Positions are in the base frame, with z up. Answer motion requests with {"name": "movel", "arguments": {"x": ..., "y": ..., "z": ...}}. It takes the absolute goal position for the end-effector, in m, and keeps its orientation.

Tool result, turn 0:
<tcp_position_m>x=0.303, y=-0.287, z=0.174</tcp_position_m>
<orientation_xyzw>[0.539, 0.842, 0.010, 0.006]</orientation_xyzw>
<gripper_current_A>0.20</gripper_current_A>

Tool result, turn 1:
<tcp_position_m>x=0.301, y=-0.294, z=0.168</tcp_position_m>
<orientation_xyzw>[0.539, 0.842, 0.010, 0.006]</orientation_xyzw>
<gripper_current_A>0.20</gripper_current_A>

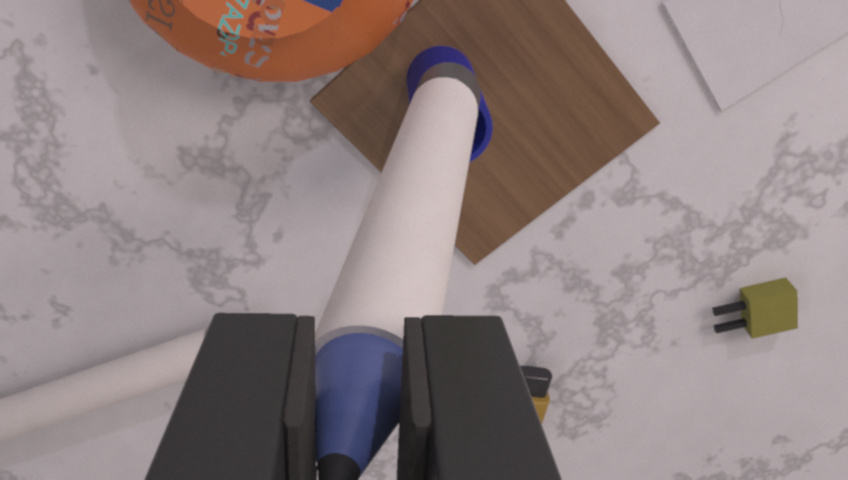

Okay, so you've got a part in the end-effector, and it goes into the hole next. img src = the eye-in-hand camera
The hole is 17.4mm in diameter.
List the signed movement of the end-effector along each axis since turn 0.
x=-0.002, y=-0.007, z=-0.006
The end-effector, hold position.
{"name": "movel", "arguments": {"x": 0.301, "y": -0.294, "z": 0.168}}
